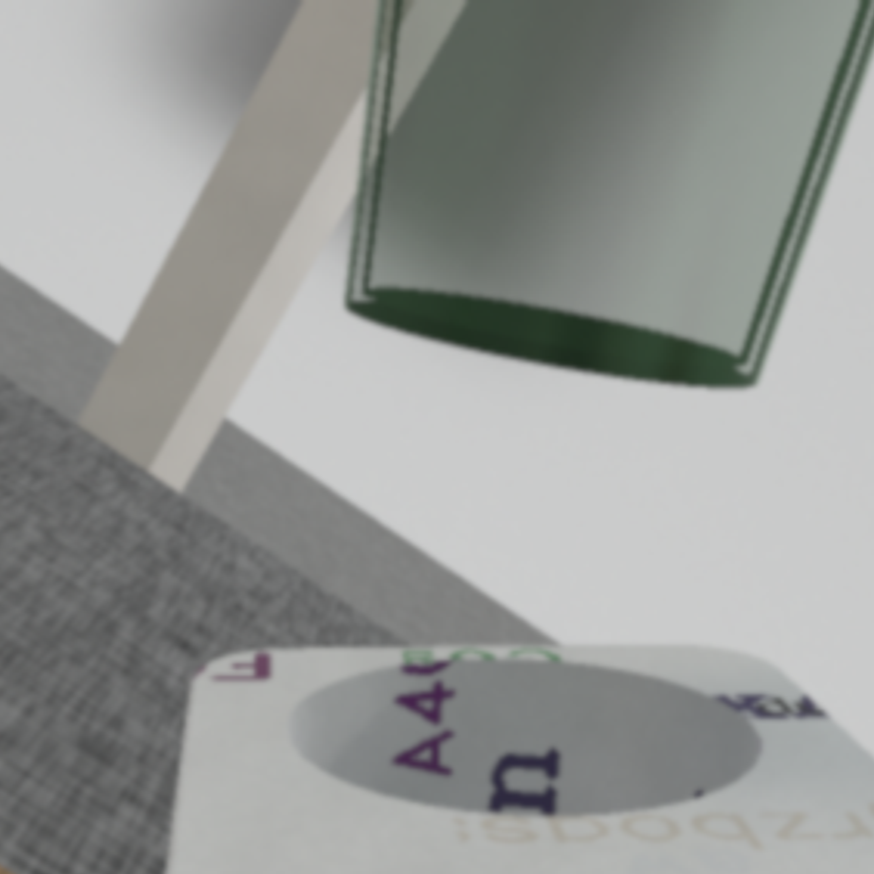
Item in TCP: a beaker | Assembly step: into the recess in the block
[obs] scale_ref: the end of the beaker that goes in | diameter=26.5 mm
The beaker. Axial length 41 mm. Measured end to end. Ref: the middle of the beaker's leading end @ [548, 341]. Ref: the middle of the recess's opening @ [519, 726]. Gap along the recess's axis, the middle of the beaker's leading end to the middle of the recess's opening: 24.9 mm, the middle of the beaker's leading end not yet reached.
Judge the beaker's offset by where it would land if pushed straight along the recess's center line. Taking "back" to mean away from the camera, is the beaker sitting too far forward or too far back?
too far back
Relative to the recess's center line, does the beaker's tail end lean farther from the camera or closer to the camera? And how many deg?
0°
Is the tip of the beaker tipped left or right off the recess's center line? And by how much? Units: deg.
Left, 9°
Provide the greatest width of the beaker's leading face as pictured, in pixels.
421 px
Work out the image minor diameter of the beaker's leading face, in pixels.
44 px
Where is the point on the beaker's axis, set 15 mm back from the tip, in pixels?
[610, 70]
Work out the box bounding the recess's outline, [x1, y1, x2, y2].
[288, 658, 760, 816]
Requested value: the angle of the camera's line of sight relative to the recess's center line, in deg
71°
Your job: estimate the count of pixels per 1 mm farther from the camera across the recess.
4.7
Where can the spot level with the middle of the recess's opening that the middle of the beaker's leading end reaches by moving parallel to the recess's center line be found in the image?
[522, 715]
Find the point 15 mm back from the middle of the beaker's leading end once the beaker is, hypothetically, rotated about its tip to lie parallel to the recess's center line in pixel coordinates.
[568, 67]
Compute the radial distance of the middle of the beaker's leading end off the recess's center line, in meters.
0.0022 m
